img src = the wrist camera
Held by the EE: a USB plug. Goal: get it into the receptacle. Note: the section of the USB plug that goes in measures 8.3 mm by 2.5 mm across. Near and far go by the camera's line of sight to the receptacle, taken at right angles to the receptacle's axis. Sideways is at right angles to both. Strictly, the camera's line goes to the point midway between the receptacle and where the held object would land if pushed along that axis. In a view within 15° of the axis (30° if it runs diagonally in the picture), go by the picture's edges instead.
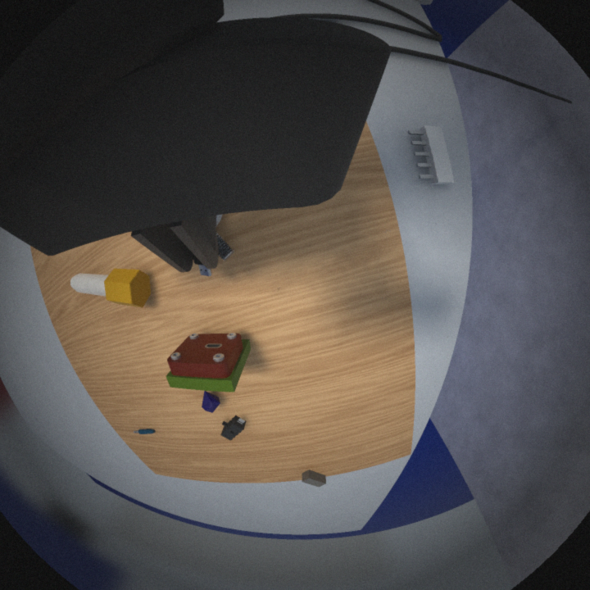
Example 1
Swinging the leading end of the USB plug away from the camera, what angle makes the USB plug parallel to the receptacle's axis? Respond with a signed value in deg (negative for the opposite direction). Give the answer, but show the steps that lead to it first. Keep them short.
If it were straight, the USB plug would be seen about 81° from end-on
It's seen about 69° from end-on
Its tail end leans 81 - 69 = 12° closer to the camera, so its leading end points farther from the camera
=> -12
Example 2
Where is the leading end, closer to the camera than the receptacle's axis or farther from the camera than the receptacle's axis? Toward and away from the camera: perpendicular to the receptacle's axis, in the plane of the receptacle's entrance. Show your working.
Leading end at [206, 275], receptacle at [213, 345]
Gap along the axis ≈ 43.1 mm
Pushed straight in, it lands at [219, 346]
Its miss has a component of 1.8 px closer to the camera
Scale that way ≈ 0.73 px/mm
Offset = 1.8 / 0.73 = 2.5 mm
=> Closer
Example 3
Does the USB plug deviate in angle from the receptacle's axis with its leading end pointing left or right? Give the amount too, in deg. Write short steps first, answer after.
Leading end at [206, 275]
10 mm back along its center line: [202, 257]
If it were straight, that would be at [203, 256]
The difference has a component of 1.5 px left
At about 1.85 px/mm, that's 1.5 / 1.85 = 0.8 mm
Its tail end leans asin(0.8 / 10) = 5° that way, so its leading end points right
=> 5° right
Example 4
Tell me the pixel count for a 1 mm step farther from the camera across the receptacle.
0.7
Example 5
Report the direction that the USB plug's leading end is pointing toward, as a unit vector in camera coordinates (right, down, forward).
[0.05, 0.87, 0.49]
